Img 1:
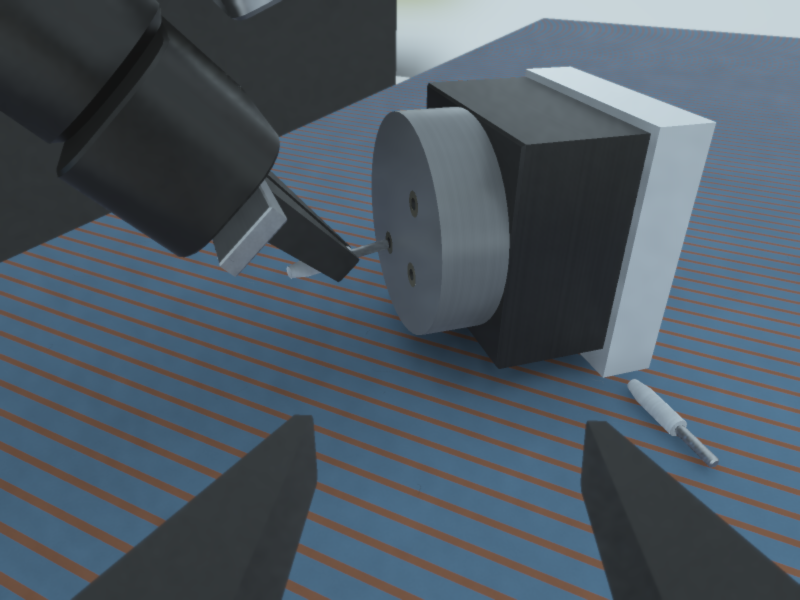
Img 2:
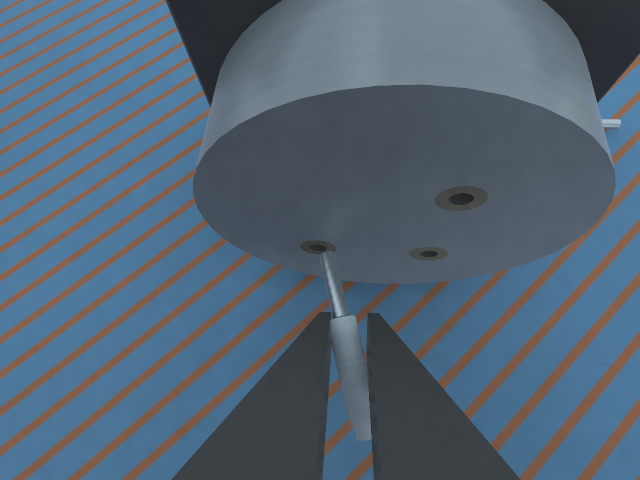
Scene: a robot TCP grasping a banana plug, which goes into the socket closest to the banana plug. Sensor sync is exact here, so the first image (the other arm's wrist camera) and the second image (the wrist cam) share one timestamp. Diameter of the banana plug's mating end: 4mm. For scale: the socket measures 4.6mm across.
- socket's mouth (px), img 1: (389, 242)
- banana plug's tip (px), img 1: (387, 243)
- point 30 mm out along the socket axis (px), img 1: (318, 251)
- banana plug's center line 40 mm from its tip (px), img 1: (299, 269)
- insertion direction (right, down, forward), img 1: [0.95, -0.15, 0.27]
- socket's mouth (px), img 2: (317, 247)
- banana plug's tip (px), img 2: (326, 252)
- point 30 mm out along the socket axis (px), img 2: (307, 365)
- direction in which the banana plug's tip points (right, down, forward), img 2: [-0.20, -0.90, 0.39]
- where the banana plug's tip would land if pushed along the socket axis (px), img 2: (326, 246)
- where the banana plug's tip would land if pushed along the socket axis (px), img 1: (390, 243)
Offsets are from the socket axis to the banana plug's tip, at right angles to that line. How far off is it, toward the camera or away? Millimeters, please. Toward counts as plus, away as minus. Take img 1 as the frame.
+2 mm
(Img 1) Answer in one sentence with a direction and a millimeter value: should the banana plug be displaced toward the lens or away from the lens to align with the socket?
It should be displaced 2 mm away from the lens.
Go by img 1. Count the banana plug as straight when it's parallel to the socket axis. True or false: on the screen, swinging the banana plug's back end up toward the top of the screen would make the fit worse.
False
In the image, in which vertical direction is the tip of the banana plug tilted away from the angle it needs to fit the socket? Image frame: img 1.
Up
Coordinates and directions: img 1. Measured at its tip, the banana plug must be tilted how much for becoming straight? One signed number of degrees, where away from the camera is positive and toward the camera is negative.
-14°
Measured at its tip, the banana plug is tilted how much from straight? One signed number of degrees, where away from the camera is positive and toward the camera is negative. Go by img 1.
+14°
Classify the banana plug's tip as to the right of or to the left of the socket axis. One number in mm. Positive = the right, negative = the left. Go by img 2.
2
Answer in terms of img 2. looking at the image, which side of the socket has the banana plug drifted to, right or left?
right
